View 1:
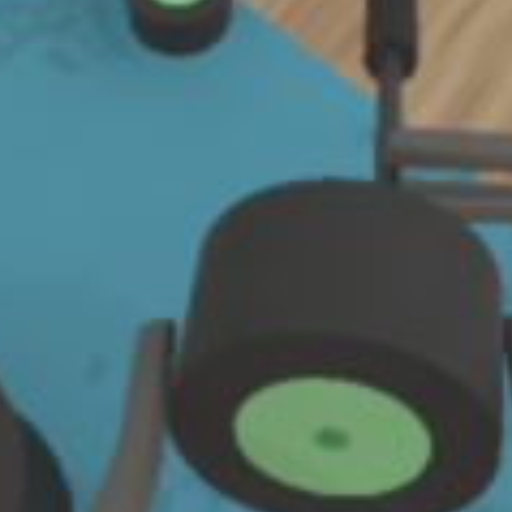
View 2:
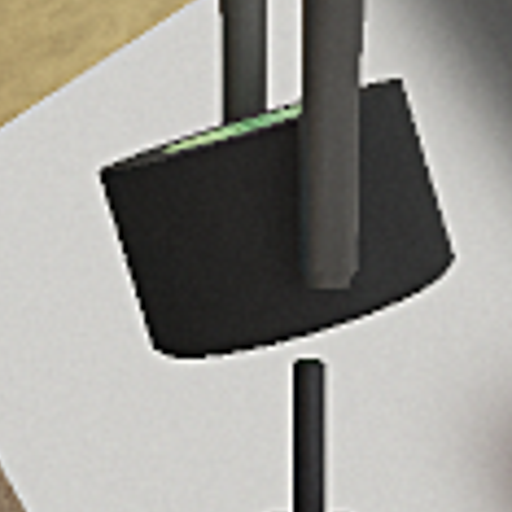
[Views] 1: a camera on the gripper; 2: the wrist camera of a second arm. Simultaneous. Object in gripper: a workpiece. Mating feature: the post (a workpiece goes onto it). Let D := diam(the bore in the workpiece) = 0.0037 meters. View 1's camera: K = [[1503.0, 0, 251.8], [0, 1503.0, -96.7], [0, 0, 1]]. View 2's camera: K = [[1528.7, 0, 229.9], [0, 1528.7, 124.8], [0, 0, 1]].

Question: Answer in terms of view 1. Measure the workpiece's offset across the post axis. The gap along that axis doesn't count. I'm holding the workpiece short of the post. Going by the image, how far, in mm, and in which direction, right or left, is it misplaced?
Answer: 3.8 mm, left
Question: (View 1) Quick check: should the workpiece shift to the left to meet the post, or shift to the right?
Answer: It should shift to the right.
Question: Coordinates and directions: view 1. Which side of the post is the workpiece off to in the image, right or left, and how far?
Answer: Left, 3.8 mm
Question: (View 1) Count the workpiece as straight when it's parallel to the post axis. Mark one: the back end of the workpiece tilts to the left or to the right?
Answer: left
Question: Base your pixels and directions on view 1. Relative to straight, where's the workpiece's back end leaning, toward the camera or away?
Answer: It's leaning away from the camera.
